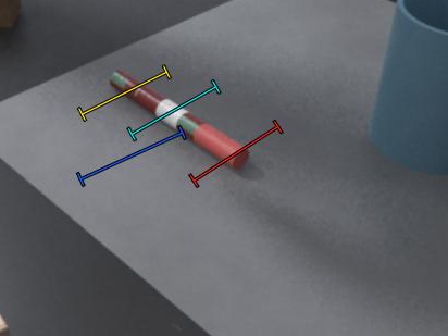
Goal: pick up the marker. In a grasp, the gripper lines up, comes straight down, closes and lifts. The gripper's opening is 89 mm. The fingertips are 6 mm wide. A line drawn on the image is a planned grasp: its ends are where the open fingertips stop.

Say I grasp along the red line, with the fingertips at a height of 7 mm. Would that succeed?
Yes
